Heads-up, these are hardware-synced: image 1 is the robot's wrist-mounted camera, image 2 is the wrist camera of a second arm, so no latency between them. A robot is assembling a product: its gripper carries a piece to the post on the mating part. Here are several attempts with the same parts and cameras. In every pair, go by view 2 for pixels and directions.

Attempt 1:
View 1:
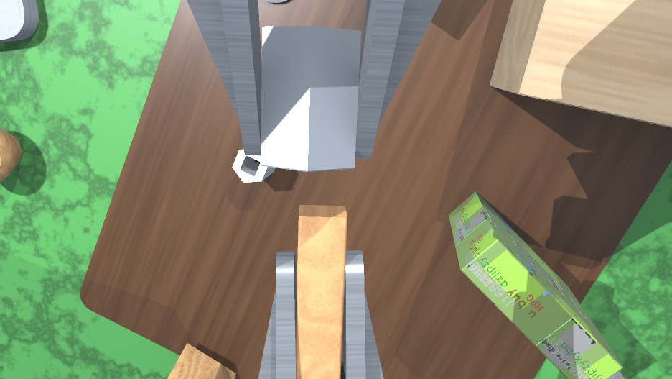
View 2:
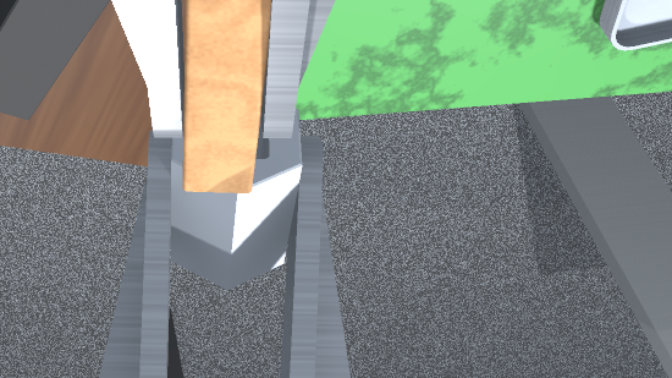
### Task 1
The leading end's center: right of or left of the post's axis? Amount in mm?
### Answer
right, 2.5 mm
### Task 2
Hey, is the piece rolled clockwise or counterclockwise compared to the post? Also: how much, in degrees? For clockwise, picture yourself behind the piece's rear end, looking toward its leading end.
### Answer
0°
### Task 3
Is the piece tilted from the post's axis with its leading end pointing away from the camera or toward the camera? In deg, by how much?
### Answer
0°
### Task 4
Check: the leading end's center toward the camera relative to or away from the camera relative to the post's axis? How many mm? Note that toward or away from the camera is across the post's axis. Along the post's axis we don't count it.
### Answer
away, 12.7 mm
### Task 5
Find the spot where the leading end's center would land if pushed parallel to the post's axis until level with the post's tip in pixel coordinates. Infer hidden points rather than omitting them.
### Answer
(240, 99)

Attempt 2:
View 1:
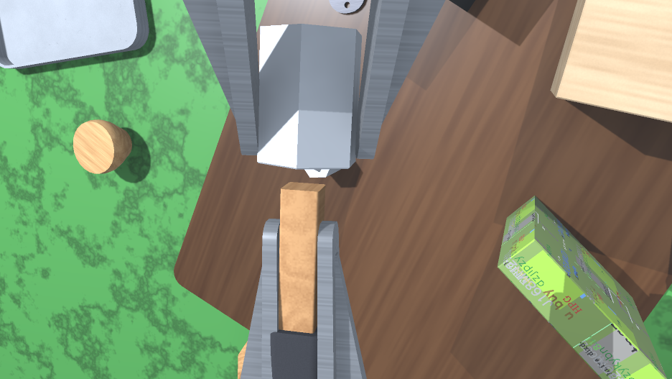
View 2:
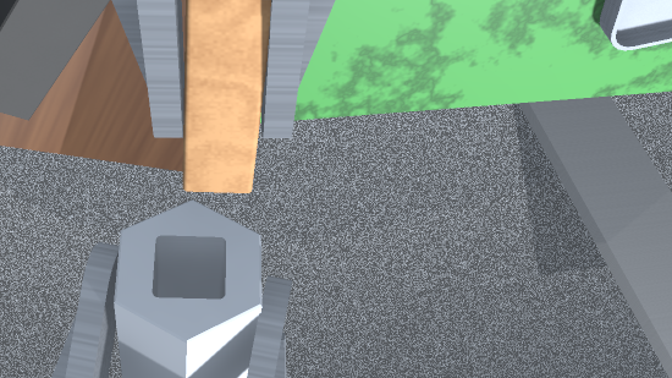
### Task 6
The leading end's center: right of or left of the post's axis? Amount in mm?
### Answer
left, 3.1 mm
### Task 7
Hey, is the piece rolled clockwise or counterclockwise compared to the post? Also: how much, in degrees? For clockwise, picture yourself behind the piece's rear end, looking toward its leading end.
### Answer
0°
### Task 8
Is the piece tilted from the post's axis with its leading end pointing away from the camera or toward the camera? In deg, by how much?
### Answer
toward, 2°
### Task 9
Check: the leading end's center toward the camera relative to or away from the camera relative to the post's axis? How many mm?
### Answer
toward, 11.9 mm
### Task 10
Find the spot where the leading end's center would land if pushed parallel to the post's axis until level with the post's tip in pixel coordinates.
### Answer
(191, 234)

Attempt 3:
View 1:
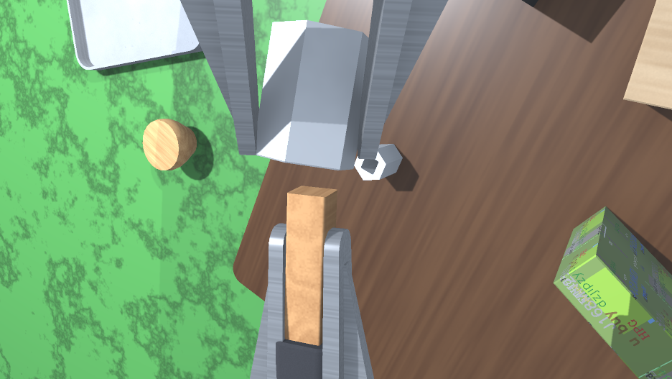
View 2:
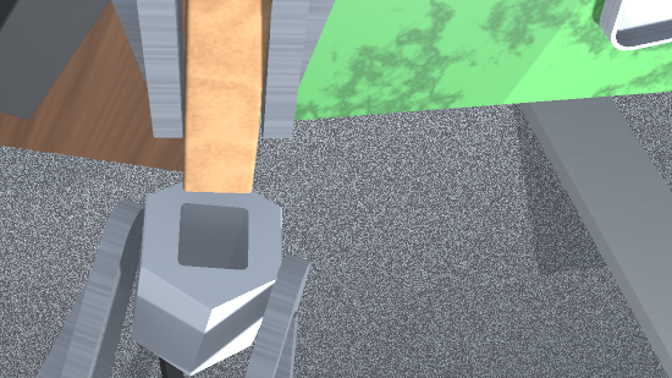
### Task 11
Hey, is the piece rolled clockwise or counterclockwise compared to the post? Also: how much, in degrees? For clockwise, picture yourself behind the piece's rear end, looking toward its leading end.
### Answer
counterclockwise, 1°
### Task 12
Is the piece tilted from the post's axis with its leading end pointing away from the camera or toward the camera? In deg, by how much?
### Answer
toward, 7°
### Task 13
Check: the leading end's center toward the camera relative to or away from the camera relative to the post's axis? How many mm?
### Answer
toward, 6.6 mm
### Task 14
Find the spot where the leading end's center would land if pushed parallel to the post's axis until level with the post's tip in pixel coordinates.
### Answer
(216, 203)

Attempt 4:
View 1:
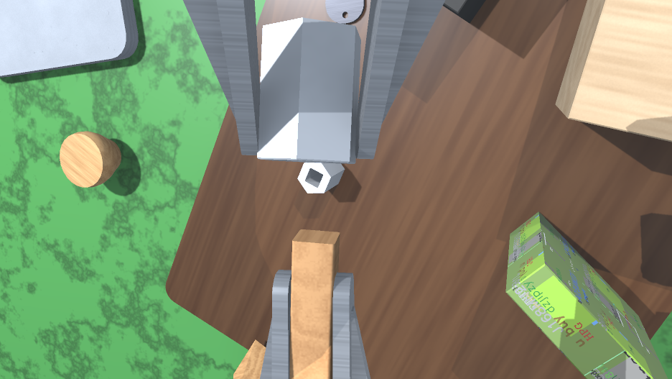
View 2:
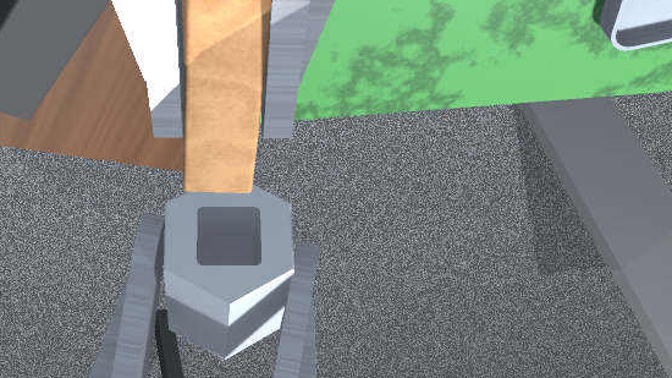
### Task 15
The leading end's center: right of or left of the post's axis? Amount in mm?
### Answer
right, 2.5 mm
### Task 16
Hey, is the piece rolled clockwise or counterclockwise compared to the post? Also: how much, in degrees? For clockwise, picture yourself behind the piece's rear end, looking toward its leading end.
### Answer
clockwise, 1°
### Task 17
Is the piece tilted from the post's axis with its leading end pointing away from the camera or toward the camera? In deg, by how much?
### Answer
toward, 10°
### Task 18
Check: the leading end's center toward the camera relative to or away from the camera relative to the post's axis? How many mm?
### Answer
toward, 0.2 mm
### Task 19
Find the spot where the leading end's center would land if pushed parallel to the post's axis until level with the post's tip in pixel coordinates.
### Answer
(235, 167)

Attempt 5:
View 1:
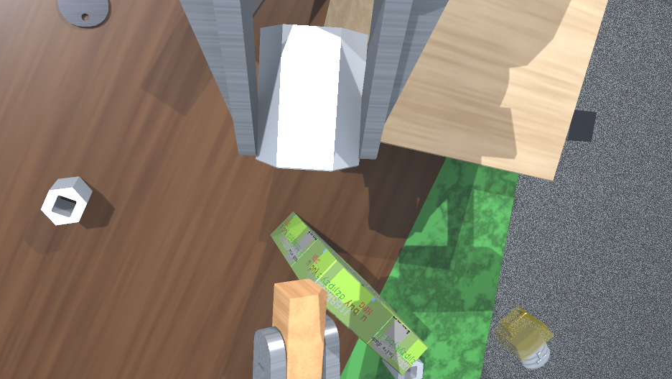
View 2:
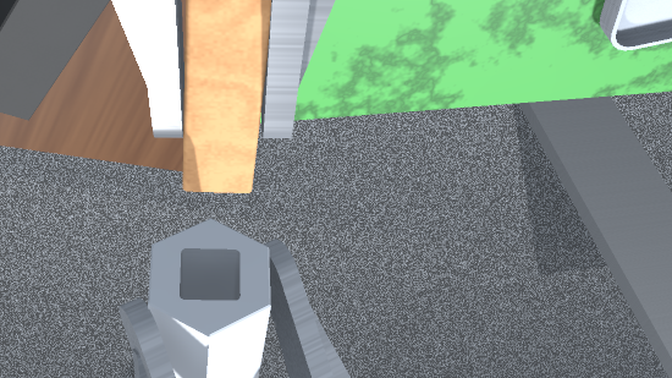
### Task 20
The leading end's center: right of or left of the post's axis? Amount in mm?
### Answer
0.0 mm
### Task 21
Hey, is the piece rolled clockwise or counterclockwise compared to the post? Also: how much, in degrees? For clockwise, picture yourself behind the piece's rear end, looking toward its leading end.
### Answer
0°
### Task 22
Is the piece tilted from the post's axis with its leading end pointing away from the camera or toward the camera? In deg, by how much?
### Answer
0°
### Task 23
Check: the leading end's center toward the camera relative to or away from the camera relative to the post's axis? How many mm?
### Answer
away, 0.1 mm
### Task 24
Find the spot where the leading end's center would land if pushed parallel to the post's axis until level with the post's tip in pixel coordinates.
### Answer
(217, 164)

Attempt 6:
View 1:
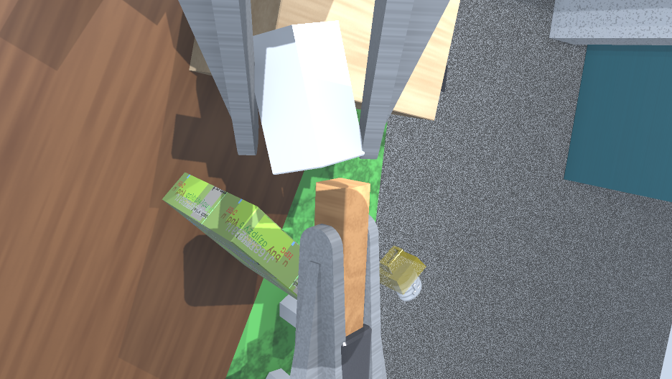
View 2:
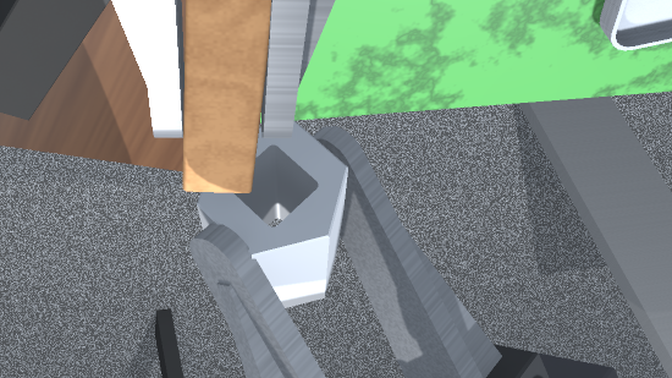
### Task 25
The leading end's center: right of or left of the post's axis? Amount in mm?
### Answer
right, 8.2 mm
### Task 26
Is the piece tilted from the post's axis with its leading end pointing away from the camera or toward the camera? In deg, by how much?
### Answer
toward, 13°
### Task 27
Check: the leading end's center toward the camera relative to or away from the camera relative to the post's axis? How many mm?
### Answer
away, 1.8 mm
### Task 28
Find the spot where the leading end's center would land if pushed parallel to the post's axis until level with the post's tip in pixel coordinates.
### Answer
(276, 161)
